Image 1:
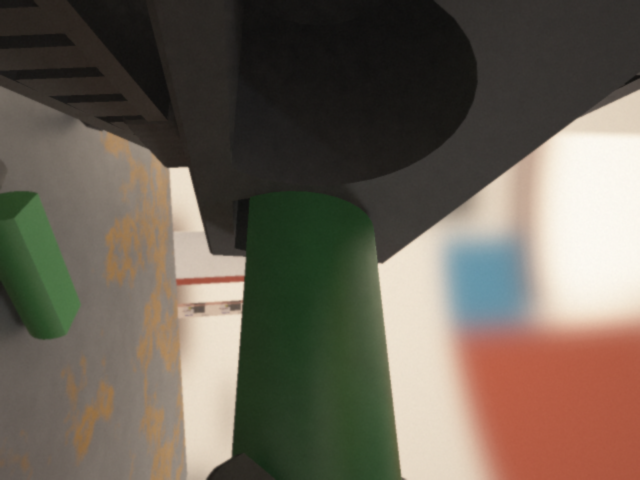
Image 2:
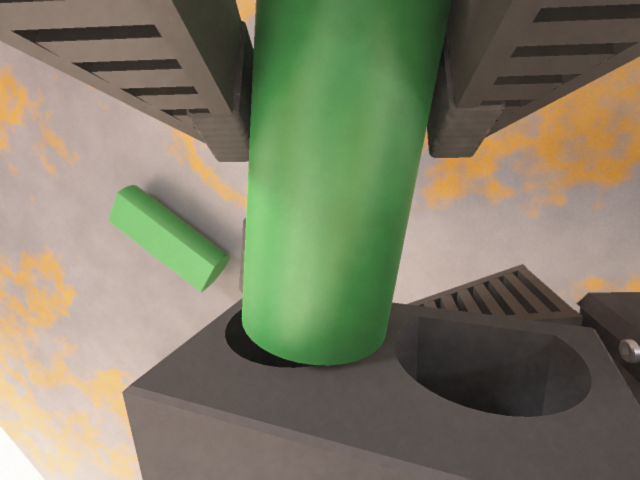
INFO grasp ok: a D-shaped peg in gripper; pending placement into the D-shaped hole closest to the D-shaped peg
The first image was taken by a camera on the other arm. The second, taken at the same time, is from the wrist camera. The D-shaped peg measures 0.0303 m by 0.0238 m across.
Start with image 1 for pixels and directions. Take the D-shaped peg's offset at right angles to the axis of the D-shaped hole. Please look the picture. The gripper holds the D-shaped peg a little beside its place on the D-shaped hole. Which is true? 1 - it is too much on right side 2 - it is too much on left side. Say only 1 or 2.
1

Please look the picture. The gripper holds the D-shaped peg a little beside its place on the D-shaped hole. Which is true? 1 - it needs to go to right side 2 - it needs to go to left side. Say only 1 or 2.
2

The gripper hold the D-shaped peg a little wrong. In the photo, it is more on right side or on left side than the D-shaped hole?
Right side

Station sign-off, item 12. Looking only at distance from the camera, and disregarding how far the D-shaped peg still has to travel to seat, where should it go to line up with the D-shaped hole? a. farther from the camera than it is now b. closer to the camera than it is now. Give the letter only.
a

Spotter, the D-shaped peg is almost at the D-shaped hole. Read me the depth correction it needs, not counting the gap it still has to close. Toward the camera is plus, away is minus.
-4.0 mm

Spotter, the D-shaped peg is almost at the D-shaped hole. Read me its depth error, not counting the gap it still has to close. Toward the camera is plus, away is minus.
+4.0 mm

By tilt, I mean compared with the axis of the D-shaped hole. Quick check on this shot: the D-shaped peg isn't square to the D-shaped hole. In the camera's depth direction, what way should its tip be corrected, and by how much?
Toward the camera, 9°
